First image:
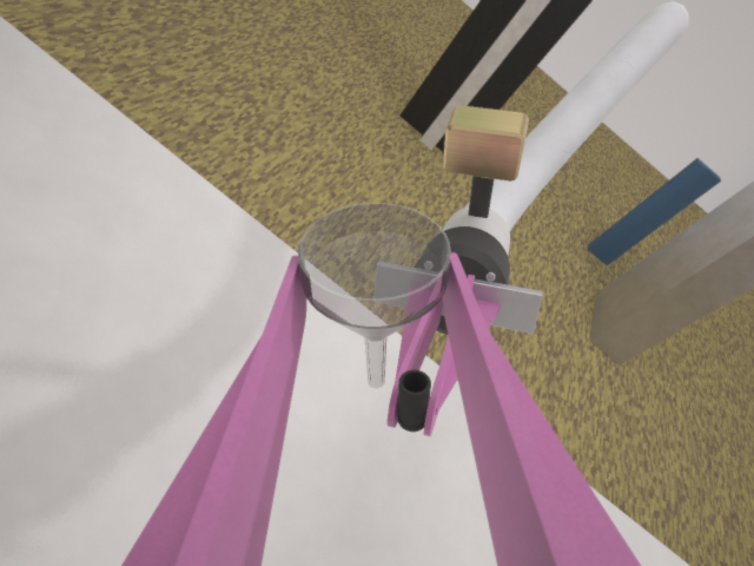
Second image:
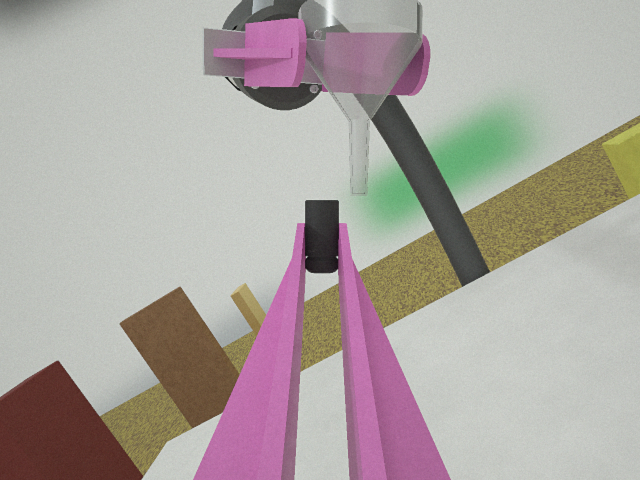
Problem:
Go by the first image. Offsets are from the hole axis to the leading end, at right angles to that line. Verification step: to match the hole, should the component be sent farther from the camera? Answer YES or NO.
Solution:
YES
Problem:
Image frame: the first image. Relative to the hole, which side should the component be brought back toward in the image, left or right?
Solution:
Right
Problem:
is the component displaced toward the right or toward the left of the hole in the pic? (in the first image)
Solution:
toward the left
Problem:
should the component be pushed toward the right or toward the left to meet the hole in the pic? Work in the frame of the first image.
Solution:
toward the right
